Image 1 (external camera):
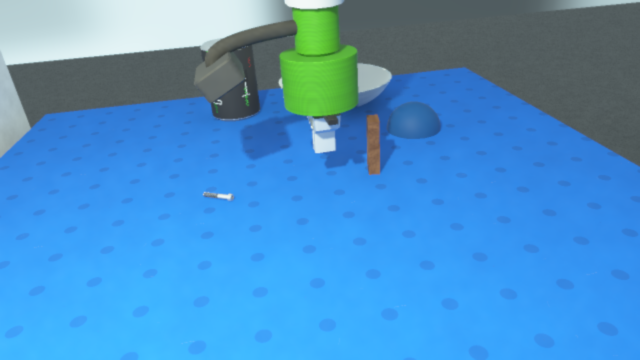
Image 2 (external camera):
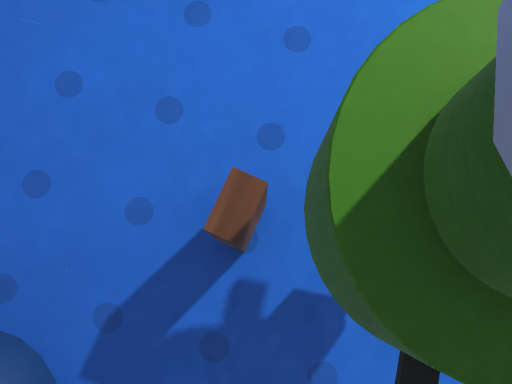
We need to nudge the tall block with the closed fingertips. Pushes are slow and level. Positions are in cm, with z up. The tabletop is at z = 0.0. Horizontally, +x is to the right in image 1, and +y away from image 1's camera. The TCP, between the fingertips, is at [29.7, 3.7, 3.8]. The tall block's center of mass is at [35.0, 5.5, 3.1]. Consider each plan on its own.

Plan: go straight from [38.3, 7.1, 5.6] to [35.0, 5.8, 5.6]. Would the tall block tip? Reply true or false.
true

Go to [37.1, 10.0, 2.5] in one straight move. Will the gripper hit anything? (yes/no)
yes

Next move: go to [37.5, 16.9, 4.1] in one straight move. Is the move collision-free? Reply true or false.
true

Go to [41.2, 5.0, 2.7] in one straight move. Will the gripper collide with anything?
Yes.

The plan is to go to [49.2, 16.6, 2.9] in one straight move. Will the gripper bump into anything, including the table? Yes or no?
Yes
